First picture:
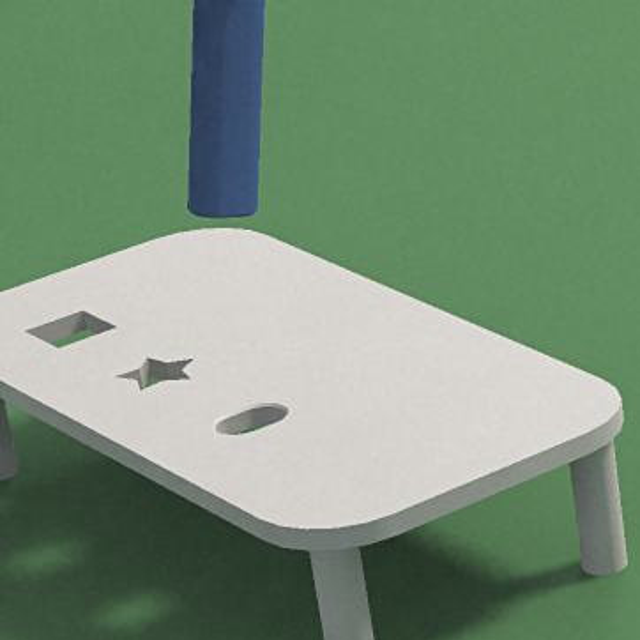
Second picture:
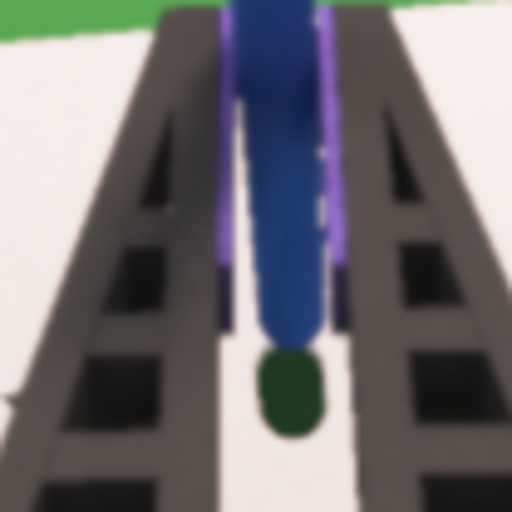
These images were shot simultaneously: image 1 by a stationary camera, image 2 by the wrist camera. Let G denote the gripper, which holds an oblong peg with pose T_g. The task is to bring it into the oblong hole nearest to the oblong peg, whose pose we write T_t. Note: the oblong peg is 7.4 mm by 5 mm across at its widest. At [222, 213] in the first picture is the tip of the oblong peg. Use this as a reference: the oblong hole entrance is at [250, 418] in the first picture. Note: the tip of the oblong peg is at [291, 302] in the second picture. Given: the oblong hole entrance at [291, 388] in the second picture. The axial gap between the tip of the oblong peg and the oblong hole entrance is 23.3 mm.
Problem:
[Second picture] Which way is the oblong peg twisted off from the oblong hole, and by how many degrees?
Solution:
Clockwise, 4°

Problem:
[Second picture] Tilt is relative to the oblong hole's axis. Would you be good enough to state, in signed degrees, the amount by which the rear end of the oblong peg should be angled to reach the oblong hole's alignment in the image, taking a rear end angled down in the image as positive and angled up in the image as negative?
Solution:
+13°

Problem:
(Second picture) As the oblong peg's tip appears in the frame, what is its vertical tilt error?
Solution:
Tip tilted down

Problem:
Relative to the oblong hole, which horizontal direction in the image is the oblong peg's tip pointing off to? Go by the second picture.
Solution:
Right

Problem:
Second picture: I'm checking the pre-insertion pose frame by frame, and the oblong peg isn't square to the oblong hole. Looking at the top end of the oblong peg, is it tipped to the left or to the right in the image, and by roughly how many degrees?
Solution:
To the left, about 2°

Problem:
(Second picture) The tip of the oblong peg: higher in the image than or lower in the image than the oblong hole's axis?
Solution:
higher

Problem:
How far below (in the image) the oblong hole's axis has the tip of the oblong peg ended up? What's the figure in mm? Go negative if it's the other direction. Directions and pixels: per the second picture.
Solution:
-1.0
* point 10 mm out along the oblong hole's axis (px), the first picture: [235, 333]
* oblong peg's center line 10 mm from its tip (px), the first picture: [225, 117]
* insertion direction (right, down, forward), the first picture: [0.06, 0.87, 0.49]
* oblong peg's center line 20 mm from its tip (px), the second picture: [282, 154]
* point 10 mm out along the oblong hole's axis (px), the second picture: [291, 359]
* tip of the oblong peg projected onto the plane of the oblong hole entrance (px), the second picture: [290, 376]
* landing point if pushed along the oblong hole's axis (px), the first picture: [257, 415]
